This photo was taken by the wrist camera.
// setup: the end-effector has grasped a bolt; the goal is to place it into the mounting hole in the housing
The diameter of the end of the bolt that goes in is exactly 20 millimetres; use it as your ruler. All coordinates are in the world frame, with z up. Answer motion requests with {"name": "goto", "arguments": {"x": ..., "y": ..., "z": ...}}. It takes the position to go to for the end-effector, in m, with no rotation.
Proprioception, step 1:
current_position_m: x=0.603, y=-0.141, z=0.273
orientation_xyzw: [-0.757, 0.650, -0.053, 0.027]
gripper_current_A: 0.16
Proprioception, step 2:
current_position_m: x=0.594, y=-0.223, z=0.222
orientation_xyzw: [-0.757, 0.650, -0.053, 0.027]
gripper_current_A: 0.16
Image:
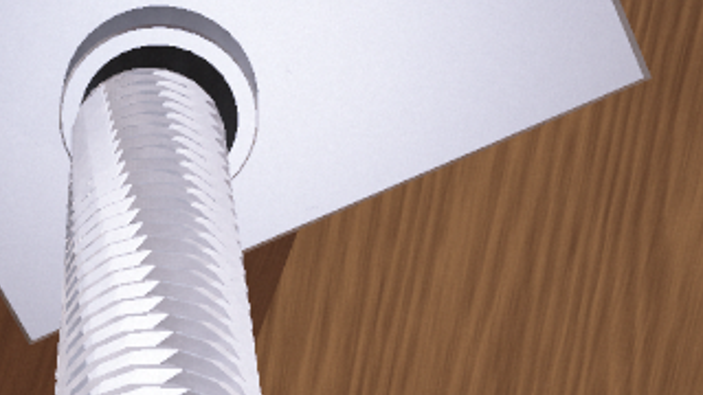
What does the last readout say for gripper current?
0.16 A

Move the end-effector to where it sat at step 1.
{"name": "goto", "arguments": {"x": 0.603, "y": -0.141, "z": 0.273}}

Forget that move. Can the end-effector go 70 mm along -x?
{"name": "goto", "arguments": {"x": 0.524, "y": -0.223, "z": 0.222}}
